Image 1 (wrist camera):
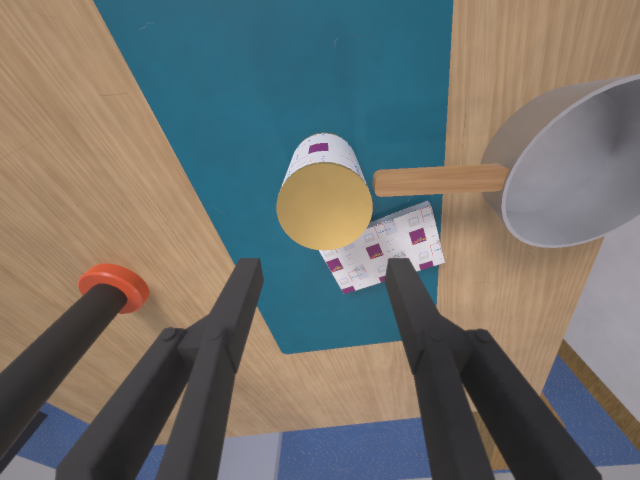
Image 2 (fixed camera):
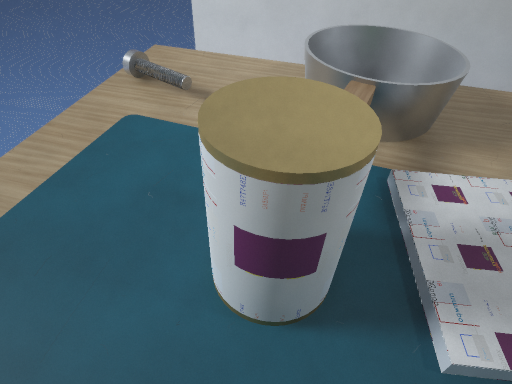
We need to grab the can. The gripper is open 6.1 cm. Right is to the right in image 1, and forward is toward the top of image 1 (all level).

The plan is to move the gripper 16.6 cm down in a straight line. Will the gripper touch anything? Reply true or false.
true
